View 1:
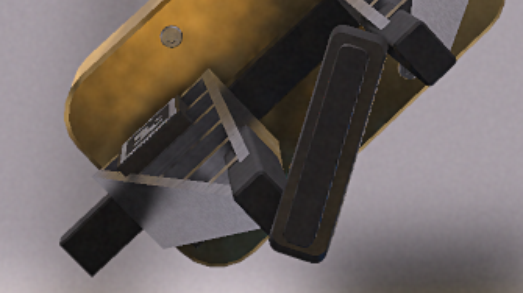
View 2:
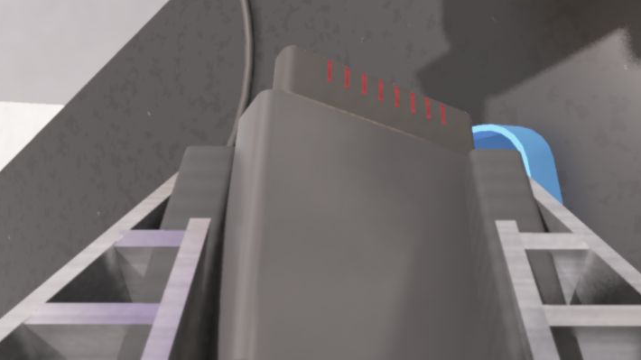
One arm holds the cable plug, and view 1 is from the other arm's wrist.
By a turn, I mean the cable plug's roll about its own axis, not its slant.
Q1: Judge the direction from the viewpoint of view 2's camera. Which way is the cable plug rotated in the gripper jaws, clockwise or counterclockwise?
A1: Clockwise
